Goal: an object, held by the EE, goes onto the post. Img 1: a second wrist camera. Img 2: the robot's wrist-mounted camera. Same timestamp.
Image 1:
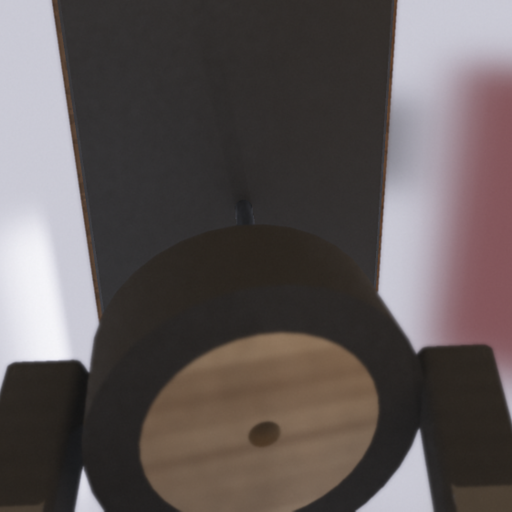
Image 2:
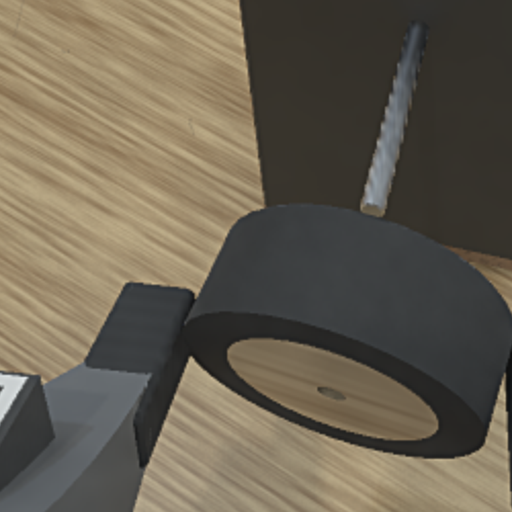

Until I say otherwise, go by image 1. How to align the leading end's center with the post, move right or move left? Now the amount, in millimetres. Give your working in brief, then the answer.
Leading end at [243, 352], post at [254, 298]
Gap along the axis ≈ 12.7 mm
Pushed straight on, it lands at [239, 302]
Its miss has a component of 15.9 px left
Scale that way ≈ 6.28 px/mm
Offset = 15.9 / 6.28 = 2.5 mm
Answer: Right, 2.5 mm
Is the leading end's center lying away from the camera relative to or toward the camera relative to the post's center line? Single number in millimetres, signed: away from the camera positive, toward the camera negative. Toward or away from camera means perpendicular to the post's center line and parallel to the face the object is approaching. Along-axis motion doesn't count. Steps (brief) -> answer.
Image 1: leading end at [243, 352], post at [254, 298]
Image 2: leading end at [370, 291], post at [371, 211]
Let g be the gap along the axis, d the offset away from image 1's camera, and s the offset to the right in image 1
s ≈ -2.5 mm
In image 1 it looks 7.3 mm out along the axis: 0.54 g + 0.84 d + 0.02 s = 7.3
In image 2 it looks 10.5 mm out along the axis: 0.86 g - 0.5 d + 0.07 s = 10.5
Solving: g = 12.7 mm, d = 0.6 mm
Answer: 0.6
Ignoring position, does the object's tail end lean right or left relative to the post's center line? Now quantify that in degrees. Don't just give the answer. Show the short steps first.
Leading end at [243, 352]
10 mm back along its center line: [256, 401]
If it were straight, that would be at [247, 402]
The difference has a component of 8.6 px right
At about 7.99 px/mm, that's 8.6 / 7.99 = 1.1 mm
Its tail end leans asin(1.1 / 10) = 6° that way, so its leading end points left
Answer: Right, 6°
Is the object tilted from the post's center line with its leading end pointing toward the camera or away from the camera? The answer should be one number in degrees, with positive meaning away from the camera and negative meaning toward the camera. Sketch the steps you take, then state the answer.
If it were straight, the object would be seen about 38° from end-on
It's seen about 39° from end-on
Its tail end leans 39 - 38 = 1° away from the camera, so its leading end points toward the camera
Answer: -1
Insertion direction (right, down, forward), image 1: [-0.13, -0.39, 0.91]
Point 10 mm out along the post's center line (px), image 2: [356, 272]
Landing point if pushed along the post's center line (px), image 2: [389, 213]
